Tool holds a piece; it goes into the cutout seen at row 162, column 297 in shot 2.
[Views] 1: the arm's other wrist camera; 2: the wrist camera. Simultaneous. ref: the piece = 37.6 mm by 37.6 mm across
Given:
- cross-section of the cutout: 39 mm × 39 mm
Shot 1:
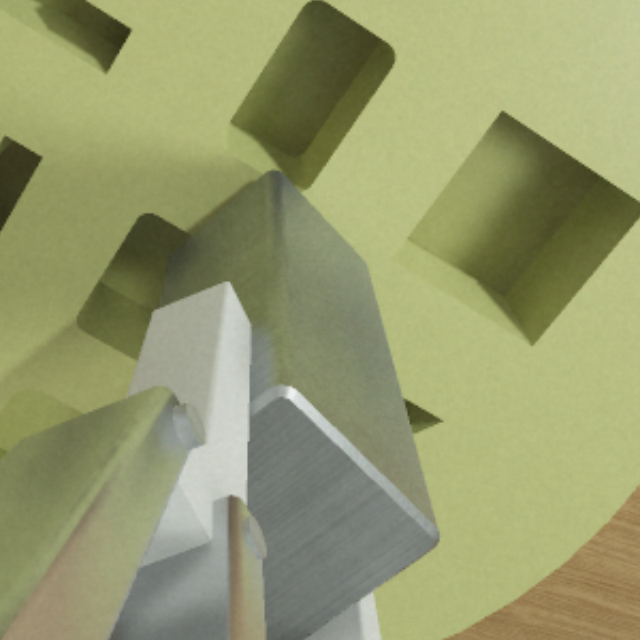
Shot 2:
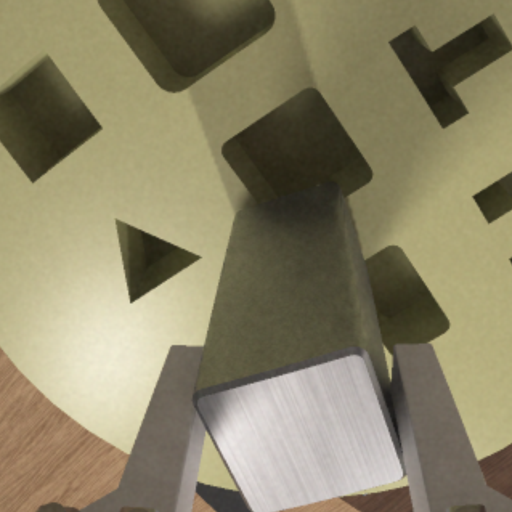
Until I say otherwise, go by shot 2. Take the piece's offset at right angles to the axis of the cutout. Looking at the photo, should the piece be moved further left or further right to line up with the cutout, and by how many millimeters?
Further left, 1.4 mm

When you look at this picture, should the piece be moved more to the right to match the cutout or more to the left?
left

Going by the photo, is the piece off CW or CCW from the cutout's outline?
It's off 15° CW.

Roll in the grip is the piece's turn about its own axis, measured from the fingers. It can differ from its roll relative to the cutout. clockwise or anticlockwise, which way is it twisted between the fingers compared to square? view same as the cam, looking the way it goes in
anticlockwise

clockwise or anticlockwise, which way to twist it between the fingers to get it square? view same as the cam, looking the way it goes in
clockwise

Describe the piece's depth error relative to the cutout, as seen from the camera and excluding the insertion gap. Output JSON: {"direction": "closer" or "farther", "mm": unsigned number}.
{"direction": "farther", "mm": 28.4}

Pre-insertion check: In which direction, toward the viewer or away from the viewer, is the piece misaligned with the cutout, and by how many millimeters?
Away from the viewer, 28.4 mm

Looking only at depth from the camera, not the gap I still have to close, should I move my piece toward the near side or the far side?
Toward the near side.
